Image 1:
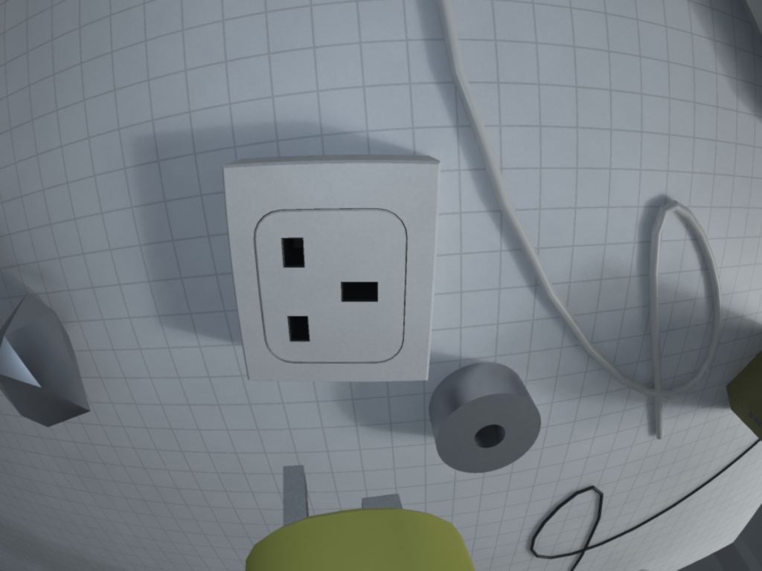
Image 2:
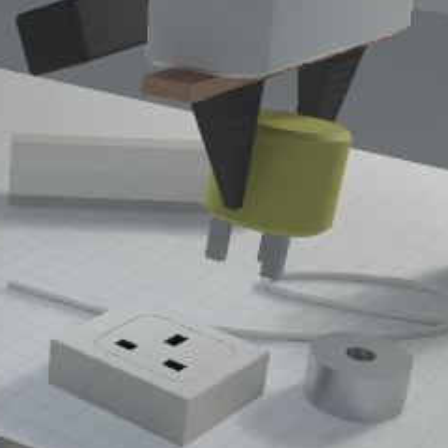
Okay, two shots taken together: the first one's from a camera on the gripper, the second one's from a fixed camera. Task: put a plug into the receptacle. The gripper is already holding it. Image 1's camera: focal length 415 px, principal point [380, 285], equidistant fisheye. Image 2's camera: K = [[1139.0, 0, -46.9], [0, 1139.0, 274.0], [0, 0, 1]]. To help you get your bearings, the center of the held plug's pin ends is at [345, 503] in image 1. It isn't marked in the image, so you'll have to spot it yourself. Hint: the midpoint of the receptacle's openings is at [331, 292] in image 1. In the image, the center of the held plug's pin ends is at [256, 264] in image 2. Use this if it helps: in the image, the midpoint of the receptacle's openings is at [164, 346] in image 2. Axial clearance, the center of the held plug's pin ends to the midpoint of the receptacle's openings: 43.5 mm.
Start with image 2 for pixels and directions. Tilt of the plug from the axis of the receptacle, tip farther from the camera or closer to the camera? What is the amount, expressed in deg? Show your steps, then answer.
If it were straight, the plug would be seen about 67° from end-on
It's seen about 74° from end-on
Its tail end leans 74 - 67 = 7° farther from the camera, so its tip points closer to the camera
Final answer: Closer, 7 degrees
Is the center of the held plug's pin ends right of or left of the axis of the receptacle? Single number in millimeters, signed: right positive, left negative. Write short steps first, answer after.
Tip at [256, 264], receptacle at [164, 346]
Gap along the axis ≈ 43.5 mm
Pushed straight in, it lands at [241, 372]
Its miss has a component of 79.0 px right
Scale that way ≈ 2.74 px/mm
Offset = 79.0 / 2.74 = 28.8 mm
Final answer: 28.8
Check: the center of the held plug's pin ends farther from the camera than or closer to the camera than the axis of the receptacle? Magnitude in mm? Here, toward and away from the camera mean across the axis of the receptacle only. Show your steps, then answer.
Image 2: tip at [256, 264], receptacle at [164, 346]
Image 1: tip at [345, 503], receptacle at [331, 292]
Let g be the gap along the axis, d the offset away from image 2's camera, and s the offset to the right in image 2
s ≈ 28.9 mm
In image 2 it looks 32.3 mm out along the axis: 0.89 g + 0.47 d - 0.02 s = 32.3
In image 1 it looks 44.6 mm out along the axis: 0.4 g - 0.62 d + 0.68 s = 44.6
Solving: g = 43.4 mm, d = -12.2 mm
Final answer: Closer, 12.2 mm
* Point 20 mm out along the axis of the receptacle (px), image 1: [324, 327]
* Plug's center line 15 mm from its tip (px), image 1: [354, 561]
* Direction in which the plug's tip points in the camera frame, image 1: [-0.18, -0.37, 0.91]
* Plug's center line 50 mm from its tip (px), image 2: [285, 124]
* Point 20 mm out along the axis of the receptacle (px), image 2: [169, 299]
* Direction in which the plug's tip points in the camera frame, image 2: [-0.11, 0.94, 0.32]
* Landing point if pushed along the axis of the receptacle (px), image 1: [349, 388]
